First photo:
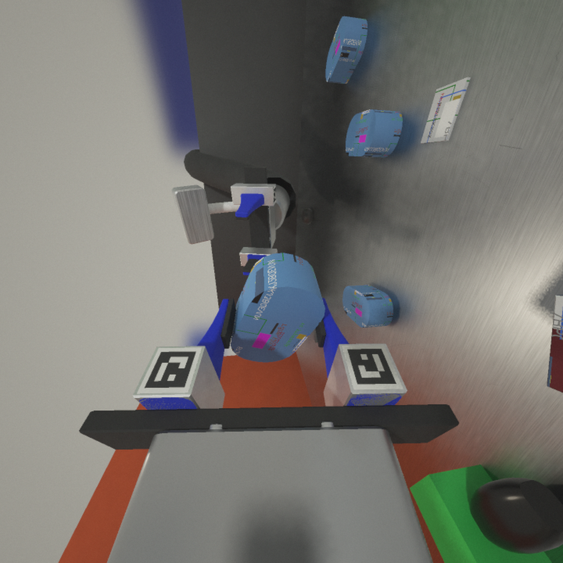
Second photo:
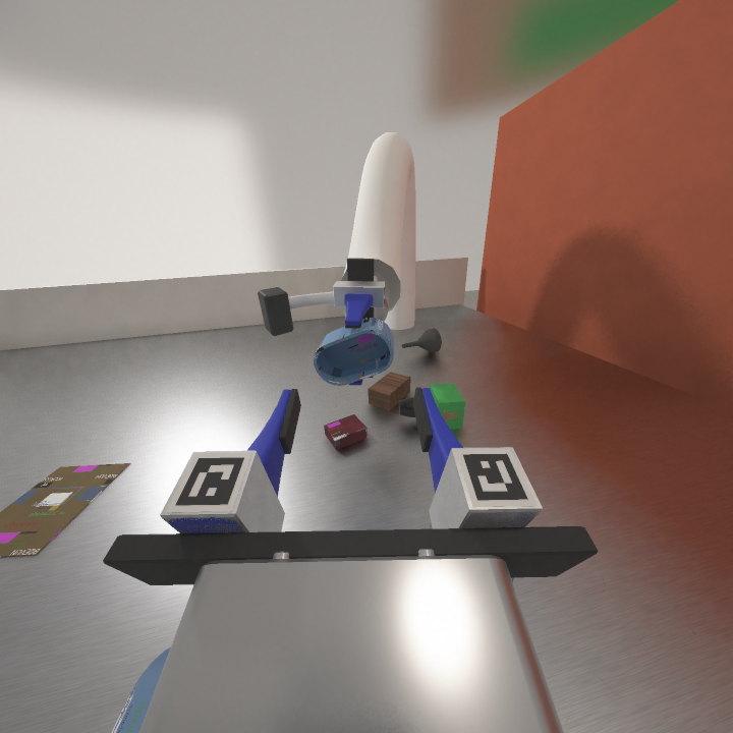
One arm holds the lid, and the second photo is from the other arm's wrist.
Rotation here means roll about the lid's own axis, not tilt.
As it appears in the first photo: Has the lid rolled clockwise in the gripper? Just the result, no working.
Yes
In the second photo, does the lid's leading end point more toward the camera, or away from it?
Toward
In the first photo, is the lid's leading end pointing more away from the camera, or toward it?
Away
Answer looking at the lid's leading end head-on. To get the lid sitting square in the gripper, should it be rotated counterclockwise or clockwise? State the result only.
Clockwise
